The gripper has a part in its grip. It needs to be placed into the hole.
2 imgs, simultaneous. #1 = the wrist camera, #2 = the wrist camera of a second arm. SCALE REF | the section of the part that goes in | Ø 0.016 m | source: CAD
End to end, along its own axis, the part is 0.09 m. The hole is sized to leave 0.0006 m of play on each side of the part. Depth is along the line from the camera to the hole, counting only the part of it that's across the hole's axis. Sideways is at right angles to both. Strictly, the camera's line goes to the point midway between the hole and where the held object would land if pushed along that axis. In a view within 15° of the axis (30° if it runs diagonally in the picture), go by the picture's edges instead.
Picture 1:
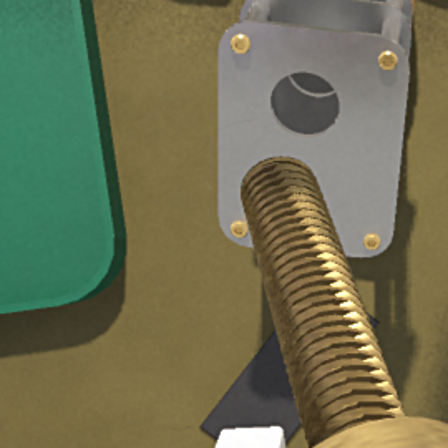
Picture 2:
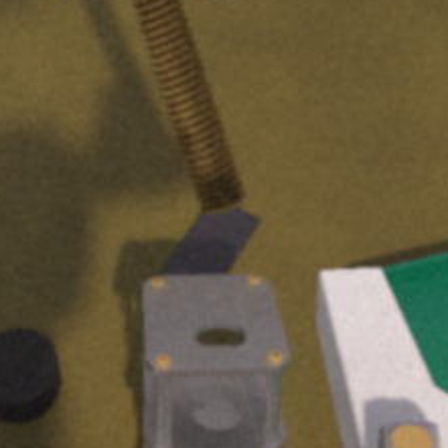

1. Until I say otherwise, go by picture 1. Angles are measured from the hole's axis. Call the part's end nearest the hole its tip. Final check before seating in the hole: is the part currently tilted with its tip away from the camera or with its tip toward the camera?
It is tilted with its tip 3° toward the camera.
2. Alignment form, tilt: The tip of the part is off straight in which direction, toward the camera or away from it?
The tip is off straight by 3° toward the camera.
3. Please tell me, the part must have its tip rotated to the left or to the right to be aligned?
To the right.
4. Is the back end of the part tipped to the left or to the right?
right
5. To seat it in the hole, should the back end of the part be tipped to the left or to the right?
left
